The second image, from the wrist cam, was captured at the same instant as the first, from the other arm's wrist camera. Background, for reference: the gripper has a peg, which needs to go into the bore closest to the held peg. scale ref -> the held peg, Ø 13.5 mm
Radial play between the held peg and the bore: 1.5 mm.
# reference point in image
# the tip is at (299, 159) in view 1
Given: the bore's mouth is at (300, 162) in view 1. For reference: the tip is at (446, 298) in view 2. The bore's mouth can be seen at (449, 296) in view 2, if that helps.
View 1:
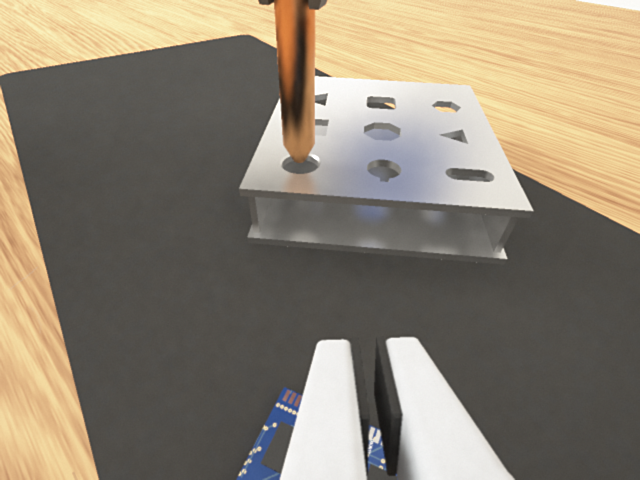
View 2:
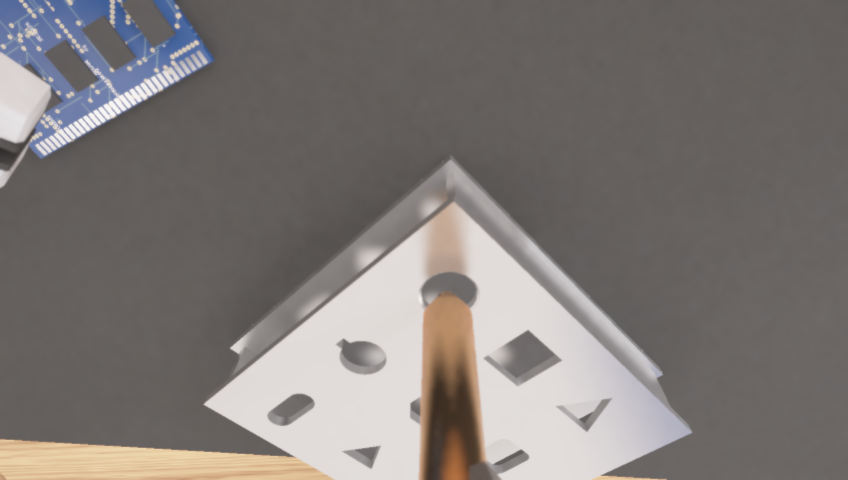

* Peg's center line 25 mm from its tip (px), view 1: (297, 103)
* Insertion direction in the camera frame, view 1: [-0.02, 0.72, 0.69]
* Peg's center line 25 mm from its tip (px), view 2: (449, 363)
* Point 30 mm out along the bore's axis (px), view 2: (452, 374)
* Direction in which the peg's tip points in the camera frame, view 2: [0.01, -0.54, 0.84]
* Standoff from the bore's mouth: 2 mm
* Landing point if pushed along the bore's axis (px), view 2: (446, 293)
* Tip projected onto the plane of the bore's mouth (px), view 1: (299, 164)
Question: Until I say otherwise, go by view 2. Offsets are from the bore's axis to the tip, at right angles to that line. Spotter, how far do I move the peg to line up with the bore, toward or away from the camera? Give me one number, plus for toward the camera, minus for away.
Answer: -1 mm
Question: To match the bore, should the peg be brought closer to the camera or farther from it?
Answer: Farther
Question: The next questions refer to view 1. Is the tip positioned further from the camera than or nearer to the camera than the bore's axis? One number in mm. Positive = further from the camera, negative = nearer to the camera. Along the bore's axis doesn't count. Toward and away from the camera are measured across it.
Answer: -1
